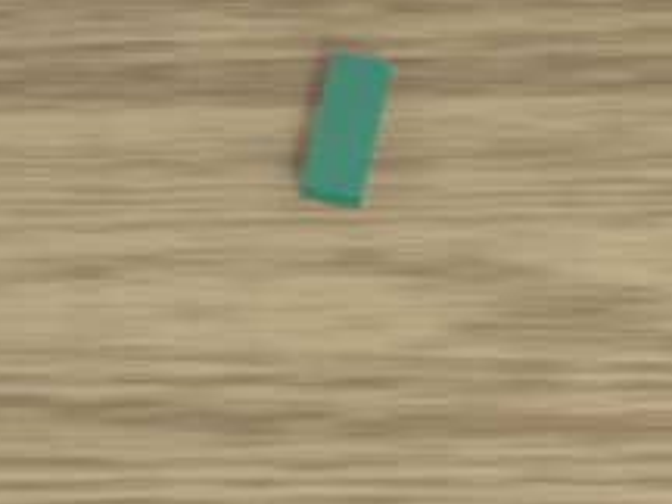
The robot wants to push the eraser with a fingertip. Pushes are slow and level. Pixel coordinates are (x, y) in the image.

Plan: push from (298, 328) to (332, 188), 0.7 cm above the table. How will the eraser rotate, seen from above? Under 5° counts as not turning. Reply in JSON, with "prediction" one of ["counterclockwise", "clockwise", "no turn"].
{"prediction": "no turn"}
